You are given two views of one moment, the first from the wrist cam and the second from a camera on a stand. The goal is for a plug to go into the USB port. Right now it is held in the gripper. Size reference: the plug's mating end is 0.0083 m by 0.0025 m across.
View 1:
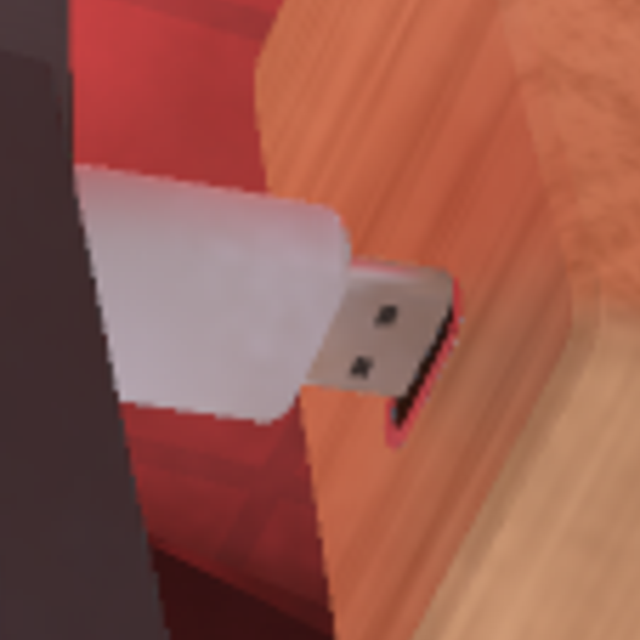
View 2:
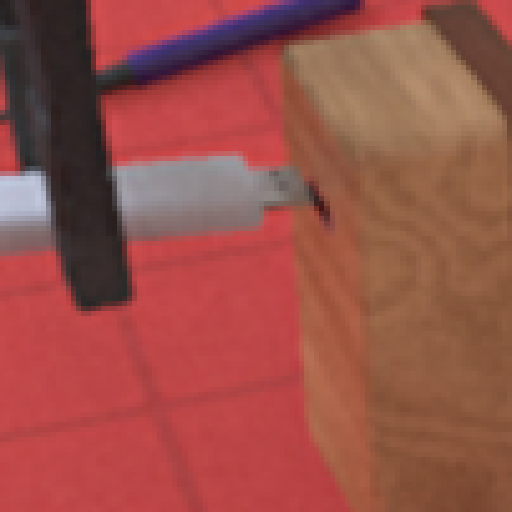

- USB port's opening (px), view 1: (422, 364)
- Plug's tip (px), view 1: (425, 335)
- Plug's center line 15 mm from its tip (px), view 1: (163, 294)
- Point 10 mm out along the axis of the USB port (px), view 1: (249, 324)
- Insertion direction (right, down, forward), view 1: [0.93, 0.25, 0.28]
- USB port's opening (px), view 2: (320, 204)
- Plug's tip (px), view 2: (303, 185)
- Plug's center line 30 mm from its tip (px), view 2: (66, 210)
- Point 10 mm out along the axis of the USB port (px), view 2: (243, 219)
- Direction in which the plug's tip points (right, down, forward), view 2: [0.92, -0.13, 0.36]
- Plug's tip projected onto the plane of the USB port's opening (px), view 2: (312, 183)
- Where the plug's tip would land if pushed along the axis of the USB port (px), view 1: (446, 340)

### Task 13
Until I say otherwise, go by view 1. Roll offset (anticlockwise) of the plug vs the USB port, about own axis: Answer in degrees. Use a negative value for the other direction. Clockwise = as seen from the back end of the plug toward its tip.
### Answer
0.0

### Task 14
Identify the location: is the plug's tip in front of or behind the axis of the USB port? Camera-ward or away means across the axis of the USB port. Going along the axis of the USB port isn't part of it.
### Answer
In front

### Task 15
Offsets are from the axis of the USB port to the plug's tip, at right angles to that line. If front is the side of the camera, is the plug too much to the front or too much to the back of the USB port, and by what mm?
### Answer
Too much to the front, 2.9 mm.

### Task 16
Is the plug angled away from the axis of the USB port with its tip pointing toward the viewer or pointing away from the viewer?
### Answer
Away

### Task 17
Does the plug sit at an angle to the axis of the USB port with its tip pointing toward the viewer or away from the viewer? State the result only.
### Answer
Away

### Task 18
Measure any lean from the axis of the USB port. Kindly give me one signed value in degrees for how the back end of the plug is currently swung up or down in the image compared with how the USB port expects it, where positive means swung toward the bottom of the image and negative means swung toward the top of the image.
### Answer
+4.0°

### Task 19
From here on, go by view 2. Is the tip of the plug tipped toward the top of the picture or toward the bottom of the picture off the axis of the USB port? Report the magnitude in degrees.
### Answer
Down, 5.3°
